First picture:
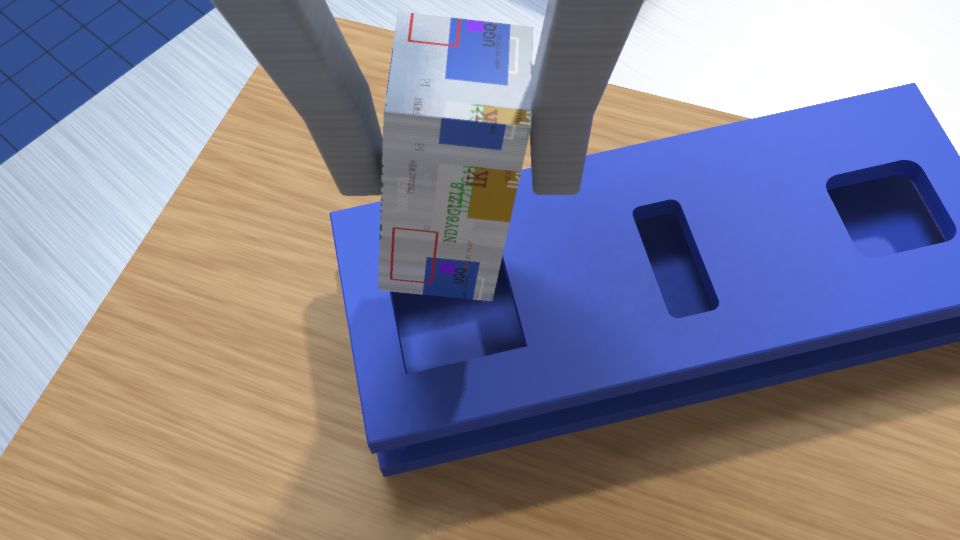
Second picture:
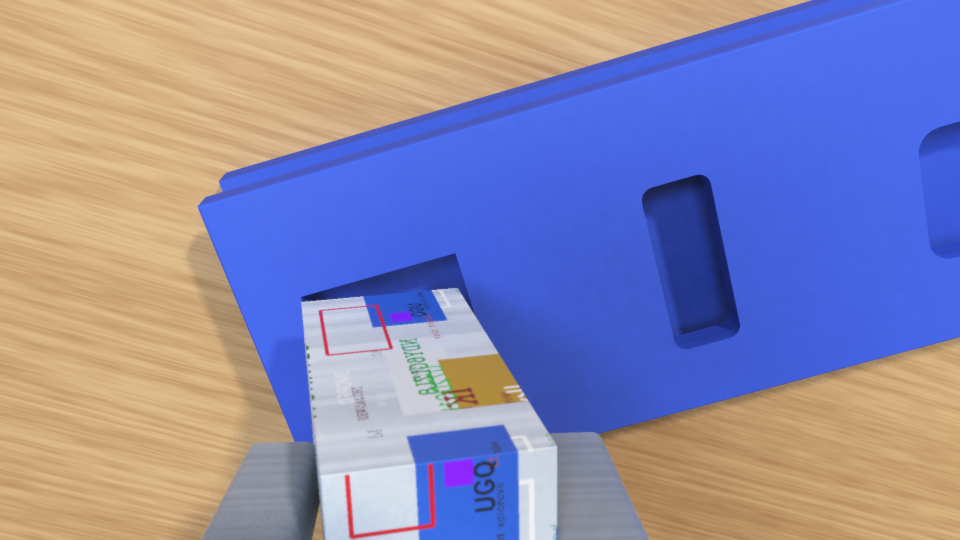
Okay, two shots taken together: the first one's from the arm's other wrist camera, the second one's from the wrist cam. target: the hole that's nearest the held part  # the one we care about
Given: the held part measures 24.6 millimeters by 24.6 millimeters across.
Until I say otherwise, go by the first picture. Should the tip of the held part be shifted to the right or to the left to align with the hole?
Right
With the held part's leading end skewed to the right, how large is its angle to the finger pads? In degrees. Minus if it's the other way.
-10
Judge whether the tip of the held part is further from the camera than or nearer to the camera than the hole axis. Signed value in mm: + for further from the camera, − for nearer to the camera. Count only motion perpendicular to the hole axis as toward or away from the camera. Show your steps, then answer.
The first picture: leading end at (439, 249), hole at (454, 306)
The second picture: leading end at (384, 367), hole at (402, 345)
Let g be the gap along the axis, d the offset away from the first picture's camera, and s the offset to the right in the first picture
s ≈ -0.6 mm
In the first picture it looks 13.2 mm out along the axis: 0.48 g + 0.88 d = 13.2
In the second picture it looks 3.7 mm out along the axis: 0.43 g - 0.84 d - 0.33 s = 3.7
Solving: g = 18.1 mm, d = 5.1 mm
Answer: 5.1
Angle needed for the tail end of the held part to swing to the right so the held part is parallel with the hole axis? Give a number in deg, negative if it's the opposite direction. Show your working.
Leading end at (439, 249)
50 mm back along its center line: (459, 89)
If it were straight, that would be at (407, 100)
The difference has a component of 52.9 px to the right
At about 5.64 px/mm, that's 52.9 / 5.64 = 9.4 mm
Its tail end leans asin(9.4 / 50) = 11° that way, so its leading end points to the left
Answer: -11
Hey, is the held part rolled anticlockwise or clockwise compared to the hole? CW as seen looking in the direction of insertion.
Clockwise
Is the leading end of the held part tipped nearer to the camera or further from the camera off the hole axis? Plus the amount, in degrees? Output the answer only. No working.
1 degree nearer
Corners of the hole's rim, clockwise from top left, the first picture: (385, 269), (499, 243), (527, 346), (405, 374)
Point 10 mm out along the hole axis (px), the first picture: (449, 286)
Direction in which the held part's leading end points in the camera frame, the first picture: [-0.11, 0.55, 0.83]
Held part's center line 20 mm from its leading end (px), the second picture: (401, 420)
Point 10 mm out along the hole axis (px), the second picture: (399, 370)
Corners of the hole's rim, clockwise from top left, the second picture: (300, 297), (455, 253), (499, 392), (352, 432)
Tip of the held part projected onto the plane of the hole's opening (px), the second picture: (390, 321)
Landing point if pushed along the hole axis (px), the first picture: (447, 289)
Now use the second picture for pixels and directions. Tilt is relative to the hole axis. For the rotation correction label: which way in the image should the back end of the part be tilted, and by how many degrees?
Left, 10°
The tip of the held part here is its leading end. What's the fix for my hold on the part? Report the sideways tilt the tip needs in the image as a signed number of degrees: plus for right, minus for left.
10°
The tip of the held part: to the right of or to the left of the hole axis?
Left
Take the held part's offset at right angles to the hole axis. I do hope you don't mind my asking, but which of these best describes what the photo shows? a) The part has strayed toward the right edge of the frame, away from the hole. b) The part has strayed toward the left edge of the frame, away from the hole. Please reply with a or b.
b
